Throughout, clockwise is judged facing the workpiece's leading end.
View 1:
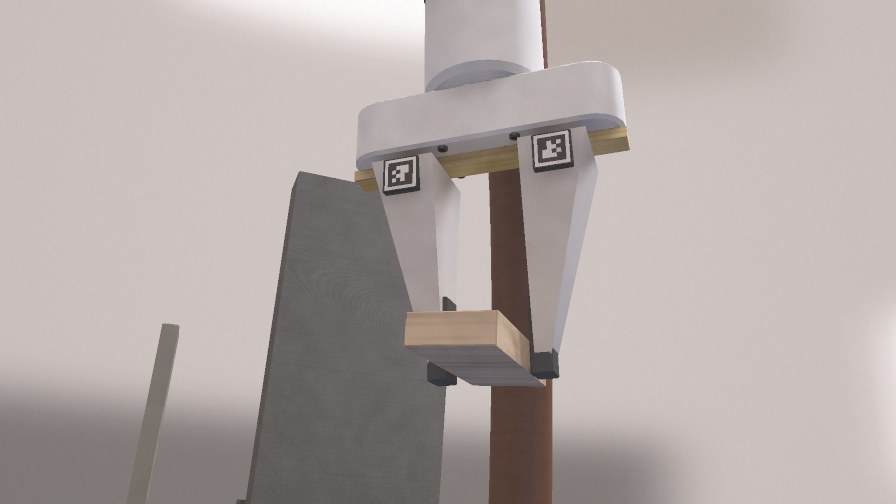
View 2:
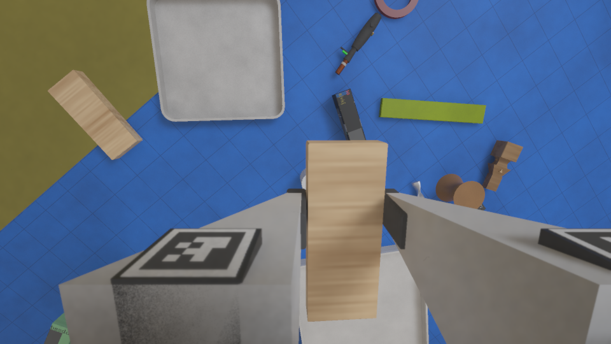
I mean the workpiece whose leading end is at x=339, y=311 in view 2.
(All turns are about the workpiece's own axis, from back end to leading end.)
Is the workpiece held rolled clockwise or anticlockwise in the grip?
clockwise
